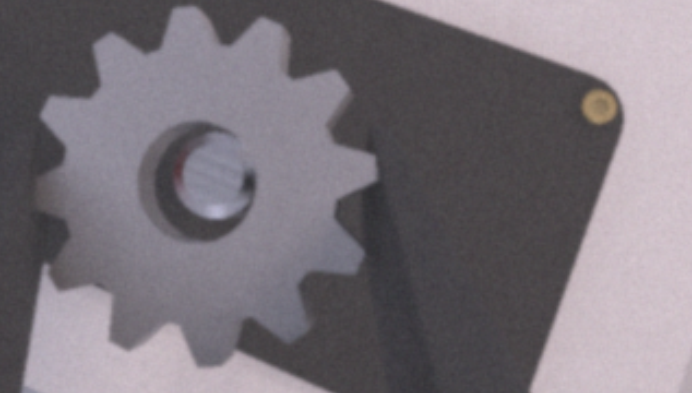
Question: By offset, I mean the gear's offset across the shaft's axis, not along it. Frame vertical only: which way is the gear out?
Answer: Toward the bottom
